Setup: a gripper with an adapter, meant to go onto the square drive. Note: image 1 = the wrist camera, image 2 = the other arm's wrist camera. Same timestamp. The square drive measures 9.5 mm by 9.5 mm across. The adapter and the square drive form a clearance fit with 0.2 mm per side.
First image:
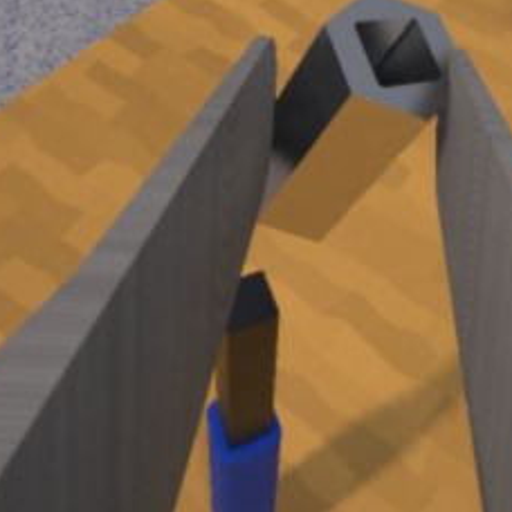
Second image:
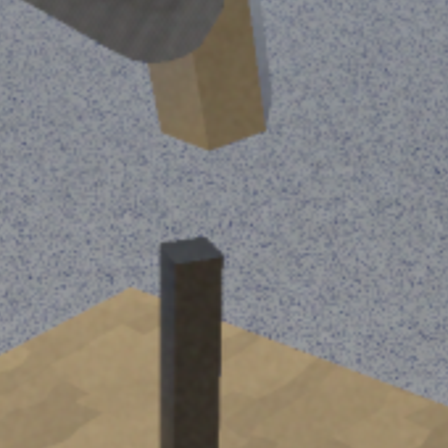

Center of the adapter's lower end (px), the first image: (298, 182)
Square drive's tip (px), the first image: (246, 301)
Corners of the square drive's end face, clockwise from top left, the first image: (211, 287), (263, 268), (281, 315), (227, 335)
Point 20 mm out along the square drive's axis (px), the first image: (247, 237)
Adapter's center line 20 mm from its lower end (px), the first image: (345, 119)
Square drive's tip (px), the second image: (191, 249)
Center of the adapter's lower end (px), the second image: (217, 114)
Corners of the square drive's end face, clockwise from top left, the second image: (158, 243), (205, 236), (224, 256), (175, 263)
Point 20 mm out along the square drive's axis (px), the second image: (192, 147)
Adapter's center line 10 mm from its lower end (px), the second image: (209, 65)
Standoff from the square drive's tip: 29 mm
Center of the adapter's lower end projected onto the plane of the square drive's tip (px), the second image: (214, 268)
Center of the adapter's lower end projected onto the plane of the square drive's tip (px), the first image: (290, 278)
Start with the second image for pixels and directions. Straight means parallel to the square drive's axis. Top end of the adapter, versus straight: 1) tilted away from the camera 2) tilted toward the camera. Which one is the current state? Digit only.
2
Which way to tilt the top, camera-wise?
Away from the camera.
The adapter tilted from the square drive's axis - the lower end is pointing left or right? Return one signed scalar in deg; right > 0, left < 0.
8.5
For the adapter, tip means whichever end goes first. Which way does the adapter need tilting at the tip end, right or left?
Left
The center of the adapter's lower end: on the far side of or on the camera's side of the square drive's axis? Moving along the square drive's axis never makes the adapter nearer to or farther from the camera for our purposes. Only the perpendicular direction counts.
Camera's side
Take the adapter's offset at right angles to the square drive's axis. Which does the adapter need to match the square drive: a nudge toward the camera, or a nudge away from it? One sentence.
It needs a nudge away from the camera.
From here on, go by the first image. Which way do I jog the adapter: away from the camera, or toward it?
toward
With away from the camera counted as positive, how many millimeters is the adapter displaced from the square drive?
4 mm
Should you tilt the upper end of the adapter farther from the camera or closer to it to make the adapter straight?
farther
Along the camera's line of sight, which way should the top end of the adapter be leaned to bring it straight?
Away from the camera
